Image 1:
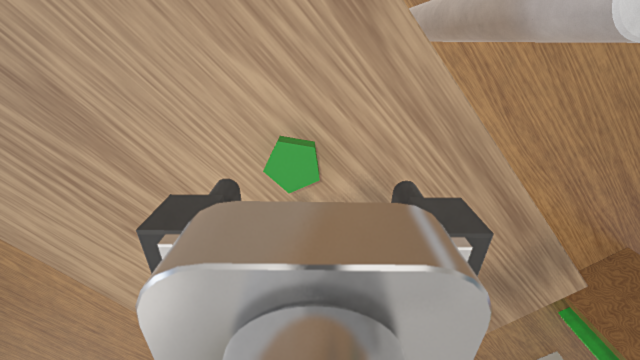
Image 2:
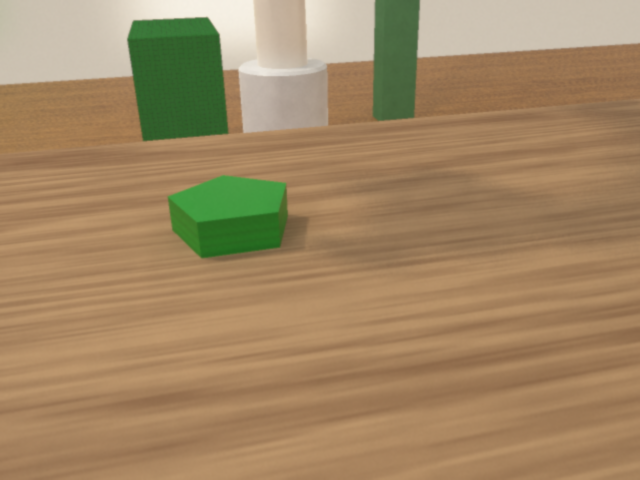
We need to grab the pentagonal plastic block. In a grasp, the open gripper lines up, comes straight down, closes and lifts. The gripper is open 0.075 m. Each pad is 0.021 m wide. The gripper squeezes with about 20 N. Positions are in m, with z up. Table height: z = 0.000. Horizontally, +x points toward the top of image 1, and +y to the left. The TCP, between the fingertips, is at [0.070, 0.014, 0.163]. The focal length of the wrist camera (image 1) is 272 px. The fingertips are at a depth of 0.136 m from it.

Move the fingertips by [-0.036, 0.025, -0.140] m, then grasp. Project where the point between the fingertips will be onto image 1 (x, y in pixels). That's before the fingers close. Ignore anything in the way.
[292, 157]

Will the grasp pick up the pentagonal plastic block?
No.

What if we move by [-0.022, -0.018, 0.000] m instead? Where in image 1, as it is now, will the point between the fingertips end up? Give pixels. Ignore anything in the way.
[351, 232]

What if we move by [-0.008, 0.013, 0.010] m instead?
[289, 221]

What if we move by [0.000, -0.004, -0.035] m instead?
[323, 168]

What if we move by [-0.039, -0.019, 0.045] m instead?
[361, 332]
